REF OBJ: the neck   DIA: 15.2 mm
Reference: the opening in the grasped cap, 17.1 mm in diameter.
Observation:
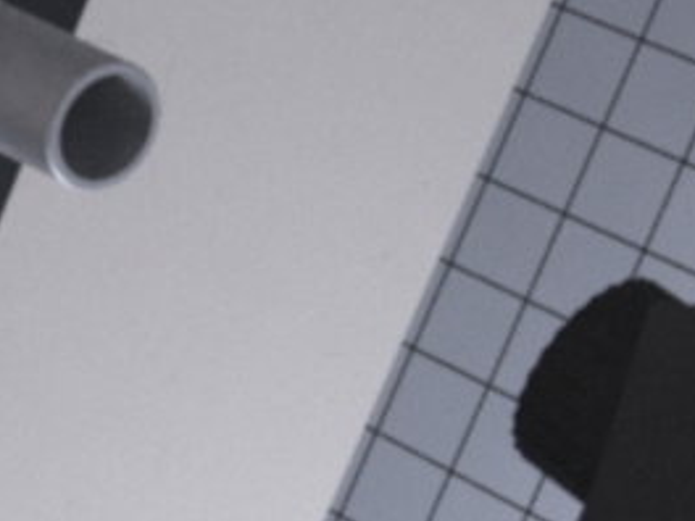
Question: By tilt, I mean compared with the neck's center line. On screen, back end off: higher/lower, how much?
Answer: Lower, 9°
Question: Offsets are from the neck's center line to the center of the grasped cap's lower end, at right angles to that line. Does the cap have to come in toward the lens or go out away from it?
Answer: in
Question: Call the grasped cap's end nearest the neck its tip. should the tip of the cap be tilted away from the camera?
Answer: no
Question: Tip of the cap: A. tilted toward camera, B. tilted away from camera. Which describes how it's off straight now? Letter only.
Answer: B
